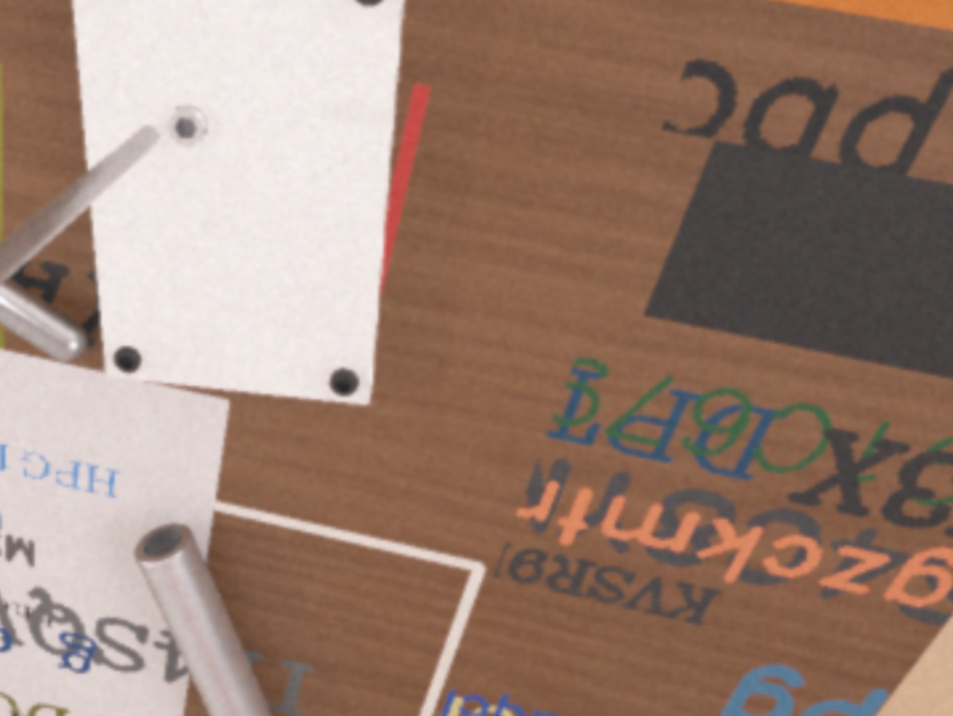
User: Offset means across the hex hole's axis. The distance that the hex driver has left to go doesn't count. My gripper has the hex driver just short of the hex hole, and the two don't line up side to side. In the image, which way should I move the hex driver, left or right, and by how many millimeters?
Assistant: Right, 2.5 mm

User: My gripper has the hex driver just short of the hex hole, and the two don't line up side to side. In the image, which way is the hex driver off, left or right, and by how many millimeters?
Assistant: Left, 2.5 mm

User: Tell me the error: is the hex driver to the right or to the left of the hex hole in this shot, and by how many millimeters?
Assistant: To the left, 2.5 millimeters

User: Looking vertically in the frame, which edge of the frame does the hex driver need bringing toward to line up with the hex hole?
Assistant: The bottom edge

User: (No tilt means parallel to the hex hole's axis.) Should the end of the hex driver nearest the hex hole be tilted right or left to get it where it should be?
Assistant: left

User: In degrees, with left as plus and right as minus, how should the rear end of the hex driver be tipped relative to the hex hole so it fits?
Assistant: -5°
